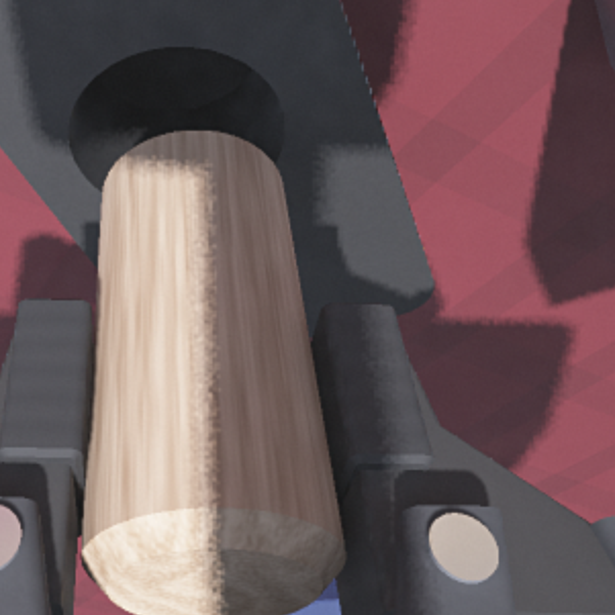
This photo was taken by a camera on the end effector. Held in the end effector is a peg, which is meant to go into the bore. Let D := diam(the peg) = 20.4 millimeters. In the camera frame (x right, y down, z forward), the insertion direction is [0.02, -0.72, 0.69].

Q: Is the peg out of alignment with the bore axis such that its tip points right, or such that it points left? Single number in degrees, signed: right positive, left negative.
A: 0
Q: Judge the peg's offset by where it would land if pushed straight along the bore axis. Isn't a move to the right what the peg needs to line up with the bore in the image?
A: No
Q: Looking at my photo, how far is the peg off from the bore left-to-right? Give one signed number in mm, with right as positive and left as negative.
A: +1.5 mm
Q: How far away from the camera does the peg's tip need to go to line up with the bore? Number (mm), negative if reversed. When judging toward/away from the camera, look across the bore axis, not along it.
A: -2.0
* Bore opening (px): (176, 138)
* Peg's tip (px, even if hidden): (191, 187)
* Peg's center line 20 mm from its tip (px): (199, 329)
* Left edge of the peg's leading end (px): (120, 191)
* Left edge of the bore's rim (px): (69, 144)
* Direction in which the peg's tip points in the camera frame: [0.02, -0.72, 0.69]
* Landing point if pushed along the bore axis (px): (189, 150)
